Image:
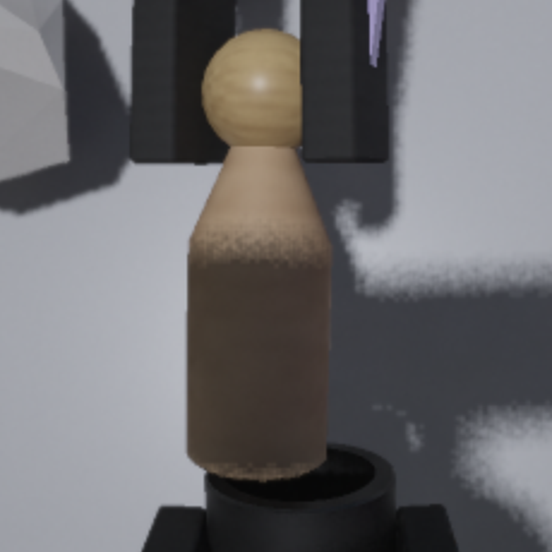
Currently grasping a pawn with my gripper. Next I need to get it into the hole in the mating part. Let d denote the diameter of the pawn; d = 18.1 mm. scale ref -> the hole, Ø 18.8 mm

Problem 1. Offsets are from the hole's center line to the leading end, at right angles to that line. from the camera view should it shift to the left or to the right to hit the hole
to the right

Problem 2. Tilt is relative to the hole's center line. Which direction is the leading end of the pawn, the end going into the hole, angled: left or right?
left

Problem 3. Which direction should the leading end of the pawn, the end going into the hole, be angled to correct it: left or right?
right

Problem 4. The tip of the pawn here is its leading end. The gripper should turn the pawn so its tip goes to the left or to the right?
So the tip goes to the right.

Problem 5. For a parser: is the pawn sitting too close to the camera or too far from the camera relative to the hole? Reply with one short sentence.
It is too far from the camera.
